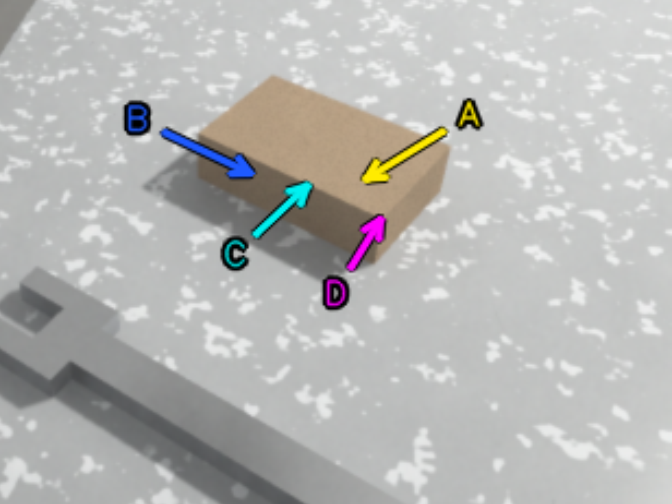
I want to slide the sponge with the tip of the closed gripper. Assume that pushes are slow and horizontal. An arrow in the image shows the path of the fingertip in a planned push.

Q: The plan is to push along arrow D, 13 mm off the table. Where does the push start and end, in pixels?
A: From (350, 267) to (380, 219)

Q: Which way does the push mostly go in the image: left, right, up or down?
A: up

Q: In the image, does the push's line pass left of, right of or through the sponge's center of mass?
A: Right of it

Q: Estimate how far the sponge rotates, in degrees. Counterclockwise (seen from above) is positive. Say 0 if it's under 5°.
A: 18
